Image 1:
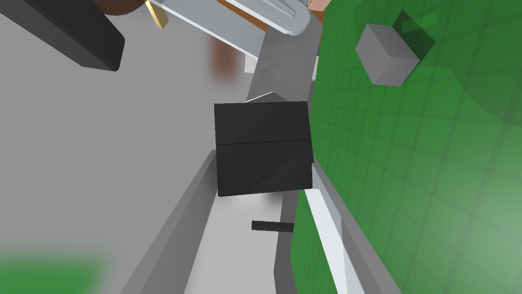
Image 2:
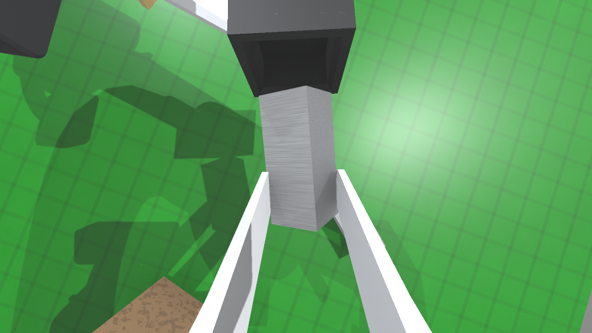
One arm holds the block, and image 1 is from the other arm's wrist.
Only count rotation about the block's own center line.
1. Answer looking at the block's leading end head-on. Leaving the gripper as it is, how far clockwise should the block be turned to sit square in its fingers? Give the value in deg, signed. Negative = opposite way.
-31
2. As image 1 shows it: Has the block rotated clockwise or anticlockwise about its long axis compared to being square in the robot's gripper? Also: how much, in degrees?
31 deg clockwise
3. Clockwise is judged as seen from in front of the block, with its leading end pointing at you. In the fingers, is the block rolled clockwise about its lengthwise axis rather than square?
Yes
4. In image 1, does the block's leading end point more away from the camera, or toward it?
Toward
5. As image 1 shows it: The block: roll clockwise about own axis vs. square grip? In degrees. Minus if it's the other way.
31
